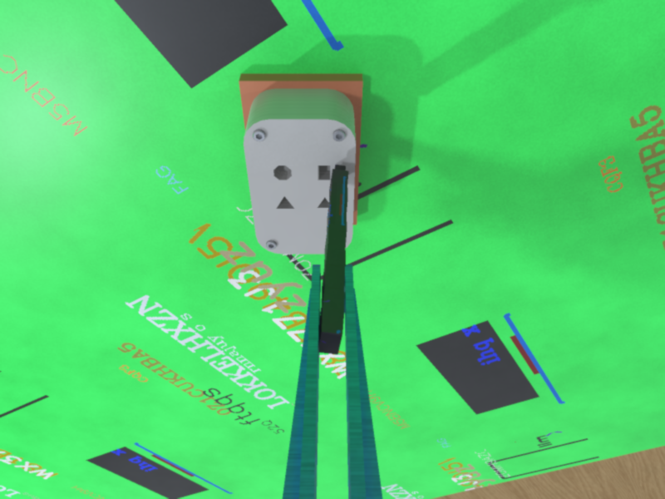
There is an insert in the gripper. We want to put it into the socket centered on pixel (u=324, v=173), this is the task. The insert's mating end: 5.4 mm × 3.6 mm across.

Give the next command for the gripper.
Tilt the insert's tail end 2° to the right and 2° further from the camera, pivoting on its tip. Twist it 7° anticlockwise, as seen from its tail end. Move the insert 5.0 mm to the left and 0.9 mm further from the camera. Then push it straight in.

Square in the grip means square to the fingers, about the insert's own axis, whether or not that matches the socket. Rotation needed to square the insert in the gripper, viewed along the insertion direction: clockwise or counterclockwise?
Counterclockwise

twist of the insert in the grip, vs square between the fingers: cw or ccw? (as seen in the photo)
cw

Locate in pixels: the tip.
(339, 171)

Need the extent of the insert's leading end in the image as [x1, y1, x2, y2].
[333, 164, 345, 178]

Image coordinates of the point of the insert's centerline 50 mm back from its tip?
(333, 275)

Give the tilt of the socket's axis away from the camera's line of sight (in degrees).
36°

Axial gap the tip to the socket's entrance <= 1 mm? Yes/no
yes

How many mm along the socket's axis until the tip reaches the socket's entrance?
0.3 mm

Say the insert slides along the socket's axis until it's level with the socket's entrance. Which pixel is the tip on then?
(339, 170)
